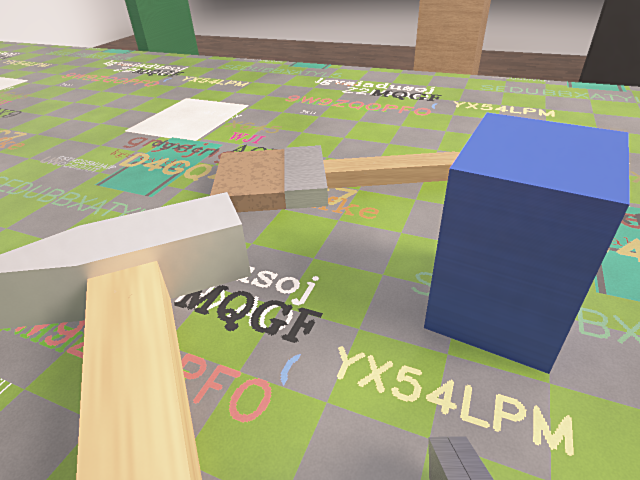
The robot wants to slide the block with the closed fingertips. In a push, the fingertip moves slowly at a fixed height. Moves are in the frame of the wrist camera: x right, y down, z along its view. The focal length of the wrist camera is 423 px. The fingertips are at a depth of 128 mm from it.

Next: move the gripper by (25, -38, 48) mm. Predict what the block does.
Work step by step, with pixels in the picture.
The push goes from (447, 456) to (473, 306).
In the picture, it goes mostly up.
The center of mass is at (517, 238). Projected to the push's height, it's at (501, 289).
The push's line passes left of the center of mass.
Pushing up, left of the center of mass, turns it clockwise.
Answer: It slides, and turns clockwise by about 10° (seen from above).
